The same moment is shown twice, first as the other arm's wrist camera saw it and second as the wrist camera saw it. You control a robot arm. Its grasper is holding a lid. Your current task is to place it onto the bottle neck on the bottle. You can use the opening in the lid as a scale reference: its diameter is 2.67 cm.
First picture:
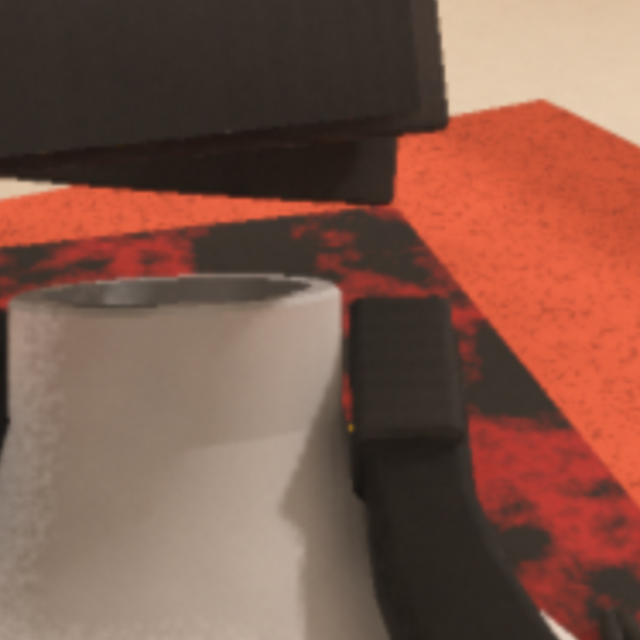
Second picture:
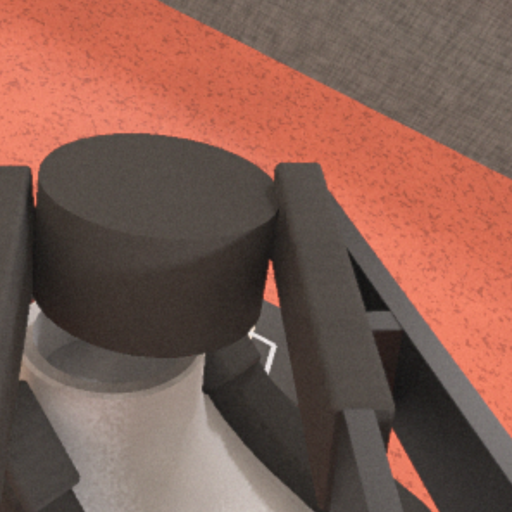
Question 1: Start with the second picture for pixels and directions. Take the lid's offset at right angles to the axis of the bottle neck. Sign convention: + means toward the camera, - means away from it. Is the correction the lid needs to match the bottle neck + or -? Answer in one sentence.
The correction is -.
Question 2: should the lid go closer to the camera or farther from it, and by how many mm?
farther from the camera, 1.4 mm
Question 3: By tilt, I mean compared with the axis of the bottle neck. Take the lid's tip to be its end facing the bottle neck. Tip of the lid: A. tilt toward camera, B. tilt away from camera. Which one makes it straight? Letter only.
B
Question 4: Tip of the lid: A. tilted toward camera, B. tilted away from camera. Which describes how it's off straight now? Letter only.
A
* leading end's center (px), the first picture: (197, 190)
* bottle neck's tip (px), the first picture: (177, 289)
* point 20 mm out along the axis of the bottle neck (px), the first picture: (173, 39)
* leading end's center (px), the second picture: (146, 290)
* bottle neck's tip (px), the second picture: (111, 330)
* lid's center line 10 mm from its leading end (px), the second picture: (154, 222)
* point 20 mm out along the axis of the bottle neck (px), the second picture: (115, 203)
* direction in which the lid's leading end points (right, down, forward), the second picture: [-0.10, 0.92, 0.38]
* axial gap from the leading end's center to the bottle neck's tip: 0.79 cm
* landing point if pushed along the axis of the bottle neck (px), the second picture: (143, 338)
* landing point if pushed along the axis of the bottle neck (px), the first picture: (198, 294)
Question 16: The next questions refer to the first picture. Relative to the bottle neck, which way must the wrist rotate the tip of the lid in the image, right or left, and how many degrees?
Right, 5.5 degrees
